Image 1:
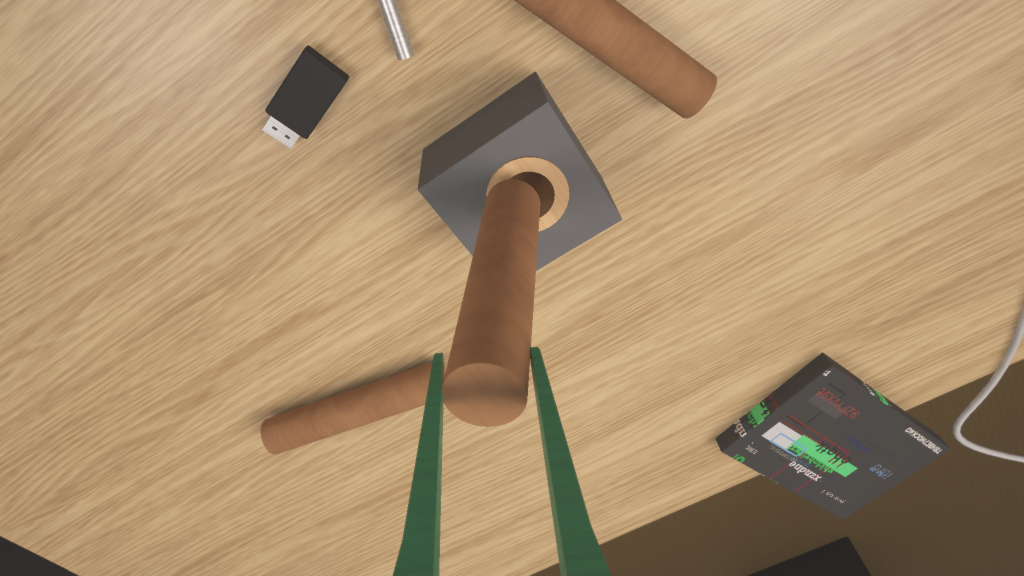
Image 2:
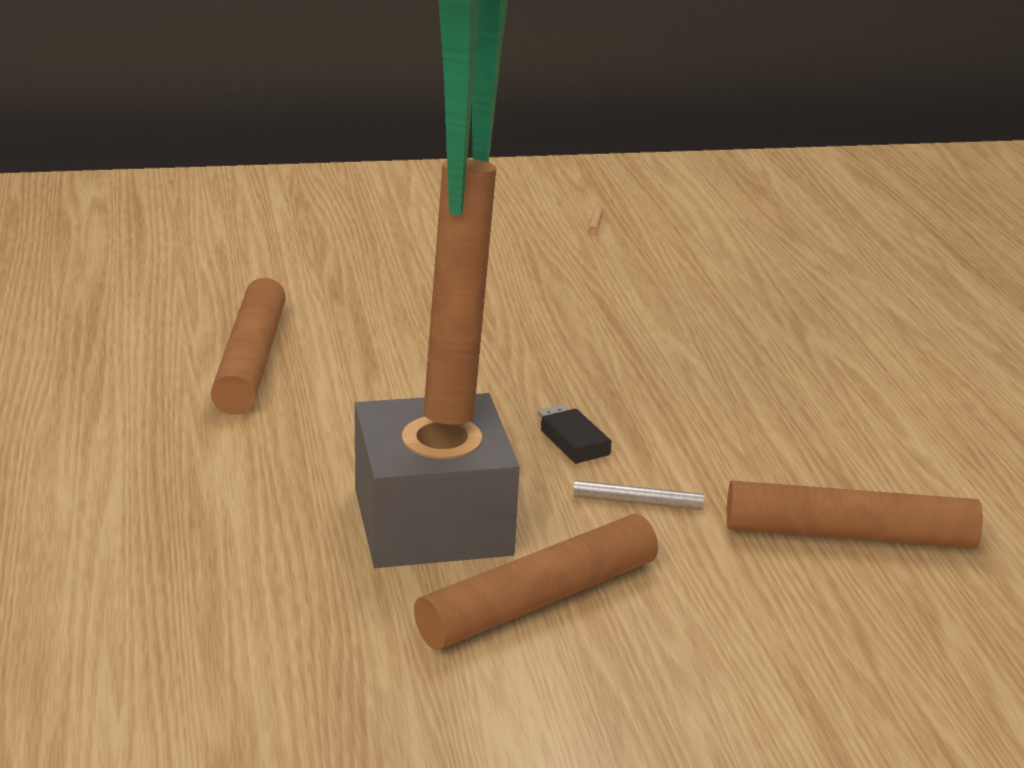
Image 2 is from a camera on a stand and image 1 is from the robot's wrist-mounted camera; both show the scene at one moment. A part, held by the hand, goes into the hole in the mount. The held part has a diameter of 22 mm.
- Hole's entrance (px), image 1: (527, 196)
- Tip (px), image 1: (513, 204)
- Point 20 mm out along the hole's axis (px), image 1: (532, 218)
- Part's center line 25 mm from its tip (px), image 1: (508, 234)
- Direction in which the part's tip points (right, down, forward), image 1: [0.07, -0.55, 0.83]
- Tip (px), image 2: (448, 414)
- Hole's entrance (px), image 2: (442, 435)
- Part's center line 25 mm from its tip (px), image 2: (453, 360)
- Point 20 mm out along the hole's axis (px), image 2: (443, 395)
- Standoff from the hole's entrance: 7.1 mm
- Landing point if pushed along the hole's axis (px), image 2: (448, 428)
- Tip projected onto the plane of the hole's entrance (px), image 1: (511, 197)

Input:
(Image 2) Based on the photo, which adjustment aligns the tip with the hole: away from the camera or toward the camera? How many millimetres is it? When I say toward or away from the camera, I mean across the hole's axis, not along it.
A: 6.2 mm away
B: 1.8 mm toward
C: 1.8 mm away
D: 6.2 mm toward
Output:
D

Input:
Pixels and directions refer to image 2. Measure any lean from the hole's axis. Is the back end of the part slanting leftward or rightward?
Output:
It slants rightward.

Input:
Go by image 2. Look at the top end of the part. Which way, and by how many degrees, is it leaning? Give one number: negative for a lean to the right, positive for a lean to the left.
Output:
-3°

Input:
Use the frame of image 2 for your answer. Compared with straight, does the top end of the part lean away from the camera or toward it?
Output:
away

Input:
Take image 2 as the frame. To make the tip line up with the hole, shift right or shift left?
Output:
Left

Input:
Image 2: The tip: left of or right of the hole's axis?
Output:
Right
